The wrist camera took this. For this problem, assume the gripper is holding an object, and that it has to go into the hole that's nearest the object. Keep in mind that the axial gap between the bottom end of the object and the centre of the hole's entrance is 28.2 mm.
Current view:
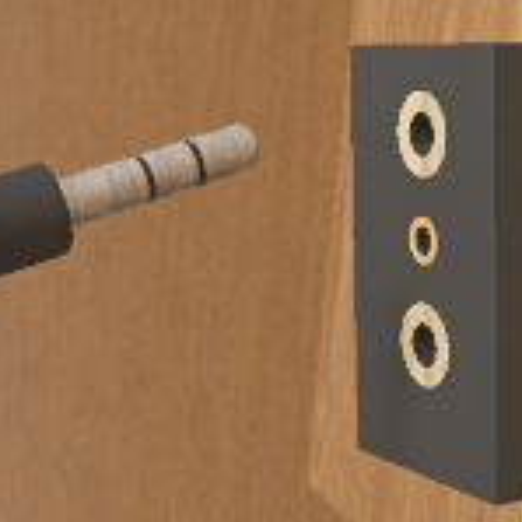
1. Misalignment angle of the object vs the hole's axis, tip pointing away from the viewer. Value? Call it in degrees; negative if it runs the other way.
1
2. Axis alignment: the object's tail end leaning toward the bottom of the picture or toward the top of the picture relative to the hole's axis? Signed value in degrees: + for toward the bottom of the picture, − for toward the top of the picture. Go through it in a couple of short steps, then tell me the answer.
Tip at x=250, y=145
30 mm back along its center line: x=51, y=208
If it were straight, that would be at x=41, y=158
The difference has a component of 50.8 px toward the bottom of the picture
At about 7.91 px/mm, that's 50.8 / 7.91 = 6.4 mm
Its tail end leans asin(6.4 / 30) = 12° that way, so its tip points toward the top of the picture
Answer: 12
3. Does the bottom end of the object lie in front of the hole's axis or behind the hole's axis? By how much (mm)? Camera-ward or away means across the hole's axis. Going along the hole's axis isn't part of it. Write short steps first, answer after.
Tip at x=250, y=145, hole at x=421, y=134
Gap along the axis ≈ 28.2 mm
Pushed straight in, it lands at x=424, y=134
Its miss has a component of 3.0 px toward the viewer
Scale that way ≈ 3.79 px/mm
Offset = 3.0 / 3.79 = 0.8 mm
Answer: 0.8 mm in front
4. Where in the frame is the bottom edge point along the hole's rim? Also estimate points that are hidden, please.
x=423, y=157
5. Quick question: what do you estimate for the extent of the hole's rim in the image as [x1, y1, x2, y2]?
[409, 111, 434, 157]
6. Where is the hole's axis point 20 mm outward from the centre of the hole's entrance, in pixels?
x=300, y=141
